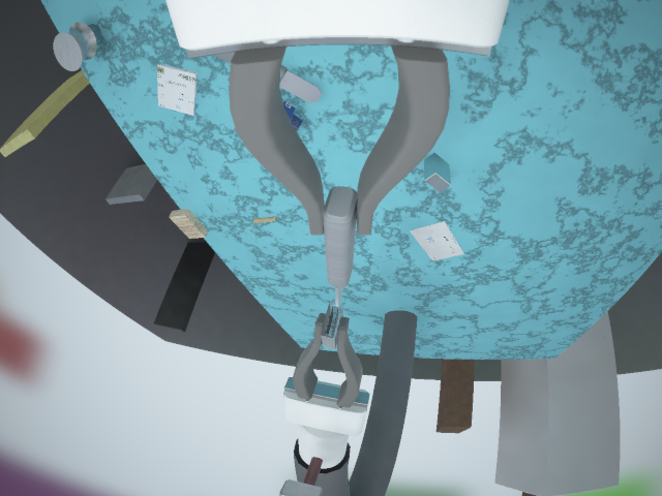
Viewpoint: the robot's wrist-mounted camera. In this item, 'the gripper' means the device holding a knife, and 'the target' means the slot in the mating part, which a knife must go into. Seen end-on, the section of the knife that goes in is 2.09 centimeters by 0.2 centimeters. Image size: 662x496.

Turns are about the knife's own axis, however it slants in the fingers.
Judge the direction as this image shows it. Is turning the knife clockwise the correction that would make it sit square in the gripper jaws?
no
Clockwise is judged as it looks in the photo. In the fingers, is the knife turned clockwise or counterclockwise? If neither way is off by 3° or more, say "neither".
clockwise
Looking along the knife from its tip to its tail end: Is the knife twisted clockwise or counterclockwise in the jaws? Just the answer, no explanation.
counterclockwise
